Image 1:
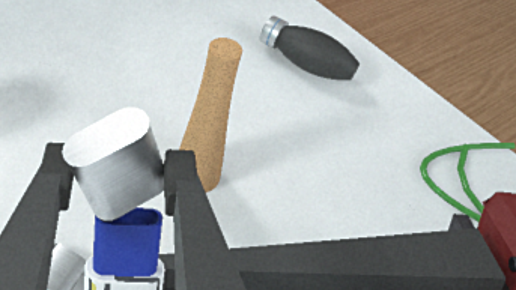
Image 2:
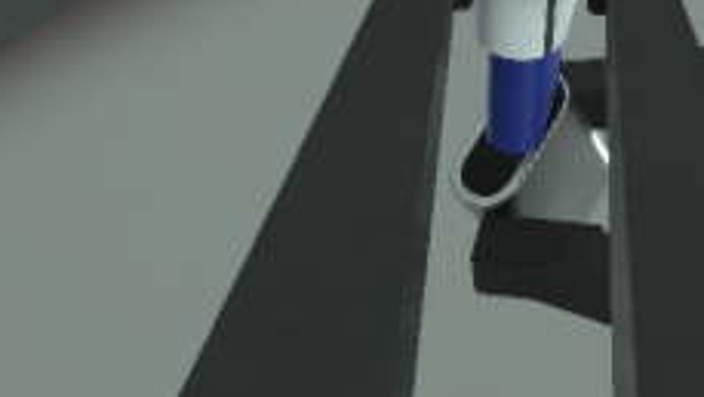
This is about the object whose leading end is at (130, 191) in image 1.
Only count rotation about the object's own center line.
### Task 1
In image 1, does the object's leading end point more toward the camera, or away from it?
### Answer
Away
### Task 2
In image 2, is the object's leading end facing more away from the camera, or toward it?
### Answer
Toward
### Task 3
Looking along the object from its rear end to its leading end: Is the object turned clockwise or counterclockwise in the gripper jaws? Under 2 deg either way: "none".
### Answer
Counterclockwise
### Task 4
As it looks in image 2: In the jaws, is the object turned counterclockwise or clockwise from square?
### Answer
Clockwise
